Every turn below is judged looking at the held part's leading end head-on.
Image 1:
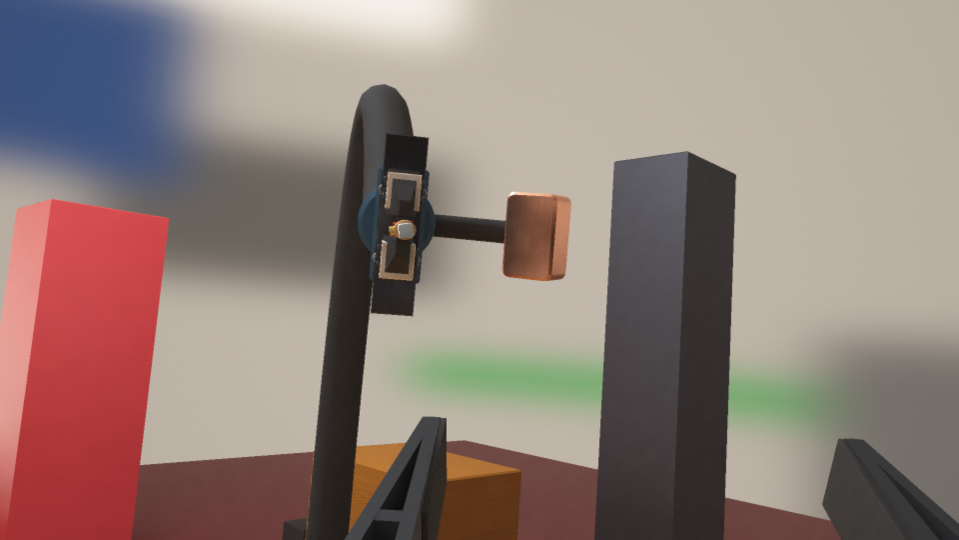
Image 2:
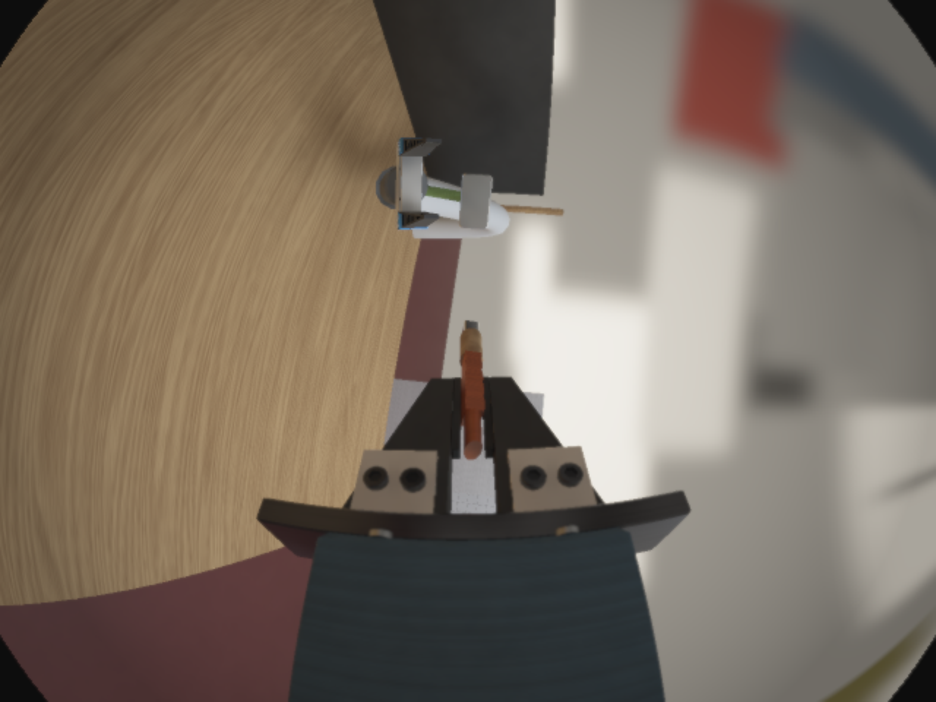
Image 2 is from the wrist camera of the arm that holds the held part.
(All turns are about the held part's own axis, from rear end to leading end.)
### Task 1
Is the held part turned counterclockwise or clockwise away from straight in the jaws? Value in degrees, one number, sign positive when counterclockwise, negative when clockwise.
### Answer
11.6
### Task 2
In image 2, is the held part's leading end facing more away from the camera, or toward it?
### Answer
away
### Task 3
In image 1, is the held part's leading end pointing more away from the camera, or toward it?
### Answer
toward
